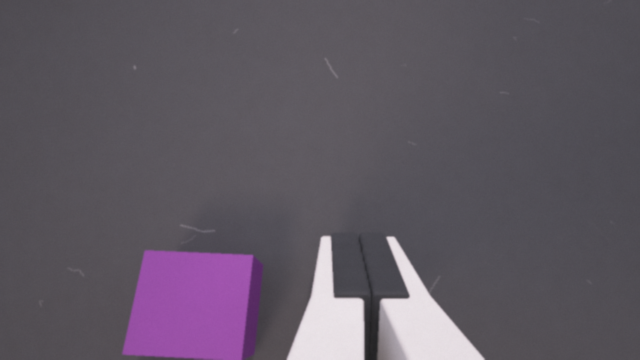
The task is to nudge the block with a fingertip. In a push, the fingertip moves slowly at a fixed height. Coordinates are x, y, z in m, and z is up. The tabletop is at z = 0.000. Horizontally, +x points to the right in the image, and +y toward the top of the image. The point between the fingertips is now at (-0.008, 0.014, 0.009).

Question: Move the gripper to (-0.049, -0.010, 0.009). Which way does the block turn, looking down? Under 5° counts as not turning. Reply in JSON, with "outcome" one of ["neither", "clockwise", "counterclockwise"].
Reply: {"outcome": "clockwise"}
